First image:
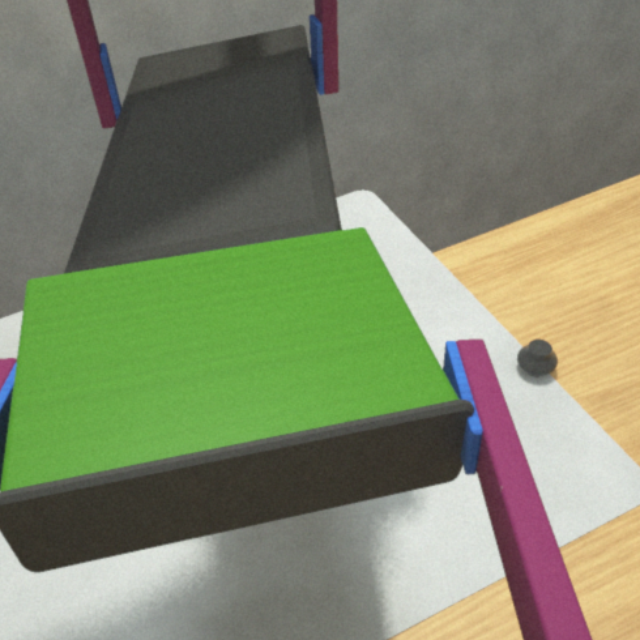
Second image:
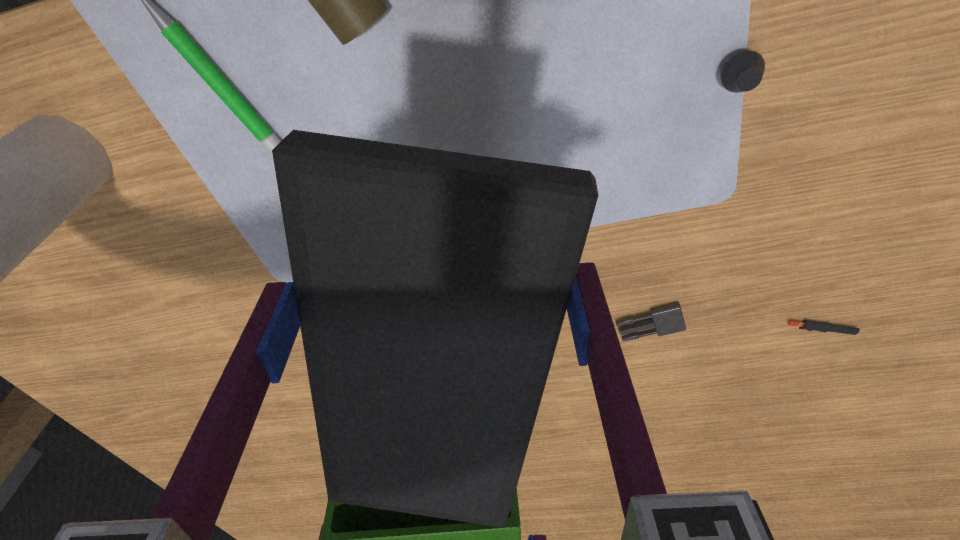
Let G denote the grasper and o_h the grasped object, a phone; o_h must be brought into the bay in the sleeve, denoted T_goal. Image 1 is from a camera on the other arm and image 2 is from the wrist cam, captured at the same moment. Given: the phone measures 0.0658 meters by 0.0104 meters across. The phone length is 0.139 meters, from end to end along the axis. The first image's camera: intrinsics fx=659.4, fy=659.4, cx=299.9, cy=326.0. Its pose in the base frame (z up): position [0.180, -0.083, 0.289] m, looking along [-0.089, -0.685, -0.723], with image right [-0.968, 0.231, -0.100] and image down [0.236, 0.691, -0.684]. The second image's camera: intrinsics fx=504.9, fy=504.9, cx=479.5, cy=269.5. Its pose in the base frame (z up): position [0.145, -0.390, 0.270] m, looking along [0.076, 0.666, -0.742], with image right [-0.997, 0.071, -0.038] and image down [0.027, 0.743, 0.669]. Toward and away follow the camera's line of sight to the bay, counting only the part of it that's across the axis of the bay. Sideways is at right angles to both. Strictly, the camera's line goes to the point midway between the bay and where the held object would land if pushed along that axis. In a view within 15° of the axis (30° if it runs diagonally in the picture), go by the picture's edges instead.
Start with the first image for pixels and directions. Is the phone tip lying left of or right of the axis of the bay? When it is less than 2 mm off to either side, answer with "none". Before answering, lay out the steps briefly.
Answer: Tip at (204, 269), bay at (207, 284)
Gap along the axis ≈ 5.8 mm
Pushed straight in, it lands at (207, 284)
Its miss has a component of 0.1 px right
Scale that way ≈ 4.47 px/mm
Offset = 0.1 / 4.47 = 0.0 mm
Answer: none
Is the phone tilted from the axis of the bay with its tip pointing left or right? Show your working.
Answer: Tip at (204, 269)
50 mm back along its center line: (213, 165)
If it were straight, that would be at (183, 167)
The difference has a component of 29.7 px right
At about 3.49 px/mm, that's 29.7 / 3.49 = 8.5 mm
Its tail end leans asin(8.5 / 50) = 10° that way, so its tip points left
Answer: Left
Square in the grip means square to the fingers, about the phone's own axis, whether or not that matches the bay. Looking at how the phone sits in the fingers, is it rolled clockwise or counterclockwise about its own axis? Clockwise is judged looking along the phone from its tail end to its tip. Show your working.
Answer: Across its tip, its midline runs from (74, 292) to (338, 245)
Square in the fingers, that would run from (69, 280) to (339, 258)
So it's rolled about 7° clockwise
Answer: Clockwise
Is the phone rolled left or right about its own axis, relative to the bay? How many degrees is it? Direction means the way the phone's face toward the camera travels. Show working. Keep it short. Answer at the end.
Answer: Across its tip, its midline runs from (74, 292) to (338, 245)
Matched to the bay, that would run from (68, 277) to (339, 261)
So it's rolled about 8° left
Answer: 8° left
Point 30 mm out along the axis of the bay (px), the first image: (193, 214)
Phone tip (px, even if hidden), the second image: (418, 502)
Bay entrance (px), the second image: (421, 510)
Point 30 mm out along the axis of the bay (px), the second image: (408, 467)
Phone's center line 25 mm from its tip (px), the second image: (420, 465)
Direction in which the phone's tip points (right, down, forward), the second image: [-0.10, 0.78, 0.61]
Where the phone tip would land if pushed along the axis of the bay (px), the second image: (421, 510)
